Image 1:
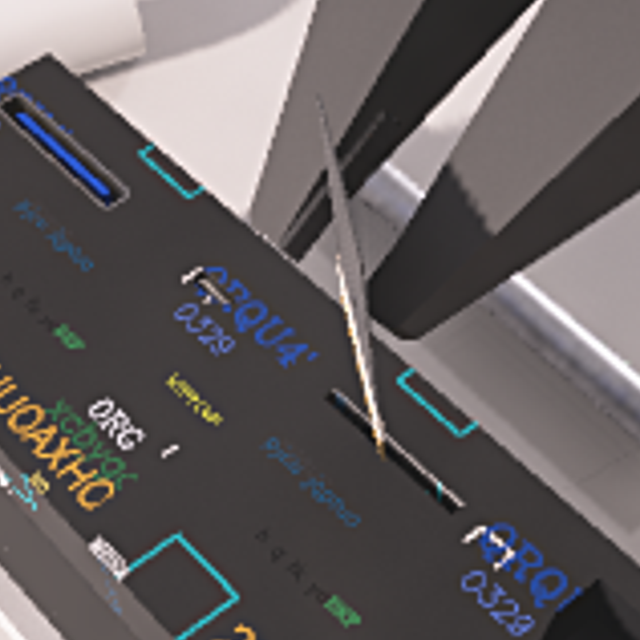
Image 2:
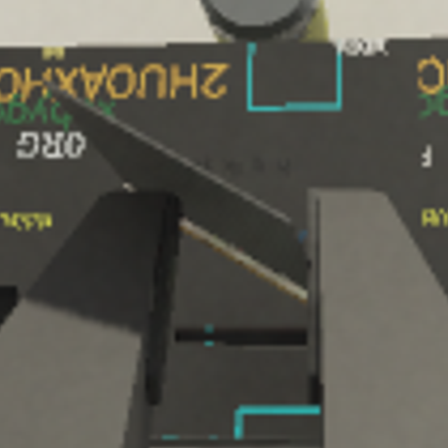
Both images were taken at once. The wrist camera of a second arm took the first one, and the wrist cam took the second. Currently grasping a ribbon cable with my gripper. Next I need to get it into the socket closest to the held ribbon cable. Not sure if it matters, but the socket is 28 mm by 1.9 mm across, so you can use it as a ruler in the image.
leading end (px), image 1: (363, 377)
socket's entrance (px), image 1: (391, 450)
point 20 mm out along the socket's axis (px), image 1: (388, 363)
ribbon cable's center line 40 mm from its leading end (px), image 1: (339, 175)
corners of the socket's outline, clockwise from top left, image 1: (324, 396), (334, 390), (462, 506), (452, 513)
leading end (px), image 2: (235, 258)
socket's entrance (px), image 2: (275, 337)
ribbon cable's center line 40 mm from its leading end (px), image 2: (161, 148)
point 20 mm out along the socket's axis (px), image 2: (255, 317)
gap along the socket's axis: 24.2 mm
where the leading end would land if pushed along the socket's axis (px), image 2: (261, 290)
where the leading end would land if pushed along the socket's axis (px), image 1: (368, 481)

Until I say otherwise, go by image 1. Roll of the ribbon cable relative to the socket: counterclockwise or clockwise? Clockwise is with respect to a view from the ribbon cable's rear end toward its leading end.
clockwise

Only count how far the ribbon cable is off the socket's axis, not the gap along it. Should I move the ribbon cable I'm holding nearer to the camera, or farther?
I should move it farther.

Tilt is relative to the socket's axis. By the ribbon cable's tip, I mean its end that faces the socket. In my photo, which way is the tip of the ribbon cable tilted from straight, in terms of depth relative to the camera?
Away from the camera

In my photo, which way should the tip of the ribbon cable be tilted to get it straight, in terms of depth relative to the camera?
Toward the camera

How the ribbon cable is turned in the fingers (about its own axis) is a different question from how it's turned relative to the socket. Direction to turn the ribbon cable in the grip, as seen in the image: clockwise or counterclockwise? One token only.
counterclockwise

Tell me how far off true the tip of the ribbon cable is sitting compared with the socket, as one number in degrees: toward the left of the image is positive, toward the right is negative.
-2°

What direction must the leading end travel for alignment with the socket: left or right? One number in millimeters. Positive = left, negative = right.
-3.5

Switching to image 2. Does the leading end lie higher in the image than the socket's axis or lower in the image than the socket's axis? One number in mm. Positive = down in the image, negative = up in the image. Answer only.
-6.2

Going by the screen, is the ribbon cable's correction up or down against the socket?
The correction is down on the screen.
